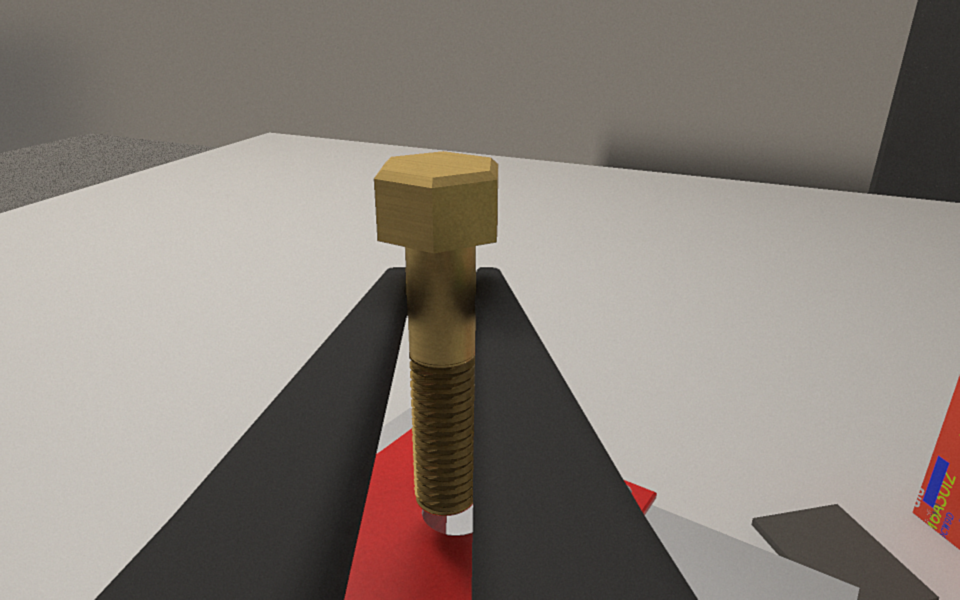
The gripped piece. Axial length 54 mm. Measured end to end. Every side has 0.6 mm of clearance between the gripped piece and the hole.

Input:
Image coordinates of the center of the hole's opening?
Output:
[455, 511]
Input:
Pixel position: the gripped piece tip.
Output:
[446, 497]
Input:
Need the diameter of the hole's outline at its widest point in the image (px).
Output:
67 px
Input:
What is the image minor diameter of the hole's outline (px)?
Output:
45 px
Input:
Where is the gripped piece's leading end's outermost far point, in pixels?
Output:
[446, 478]
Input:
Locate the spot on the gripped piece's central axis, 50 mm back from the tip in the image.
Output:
[439, 190]
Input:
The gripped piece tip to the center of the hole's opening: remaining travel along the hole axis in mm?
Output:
5 mm
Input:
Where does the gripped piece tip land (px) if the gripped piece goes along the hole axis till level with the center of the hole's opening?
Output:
[445, 524]
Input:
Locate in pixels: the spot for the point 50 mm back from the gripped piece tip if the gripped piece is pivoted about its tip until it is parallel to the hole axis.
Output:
[453, 191]
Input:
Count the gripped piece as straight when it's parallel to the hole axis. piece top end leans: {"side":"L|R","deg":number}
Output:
{"side":"L","deg":2}
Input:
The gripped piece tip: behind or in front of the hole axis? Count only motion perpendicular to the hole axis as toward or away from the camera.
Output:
in front
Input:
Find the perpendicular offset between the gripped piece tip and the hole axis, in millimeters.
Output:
4 mm
